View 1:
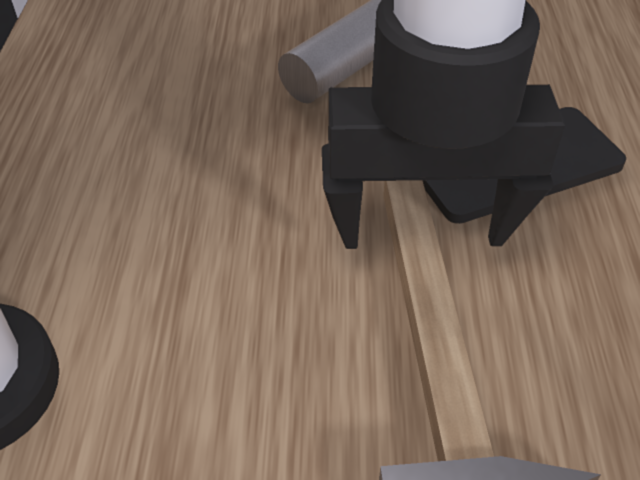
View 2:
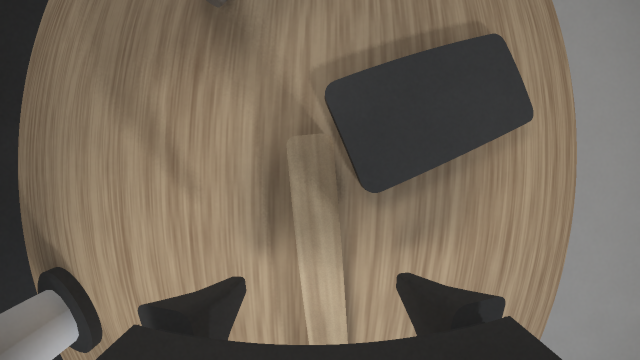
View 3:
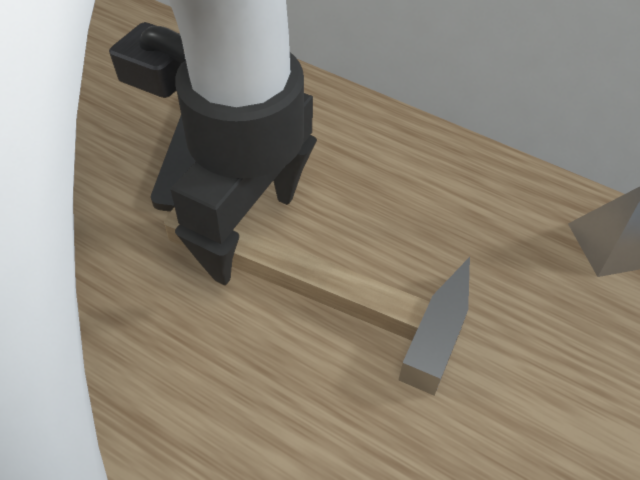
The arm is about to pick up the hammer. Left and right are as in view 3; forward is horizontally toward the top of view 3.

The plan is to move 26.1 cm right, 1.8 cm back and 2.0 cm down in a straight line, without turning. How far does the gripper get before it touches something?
About 14.2 cm
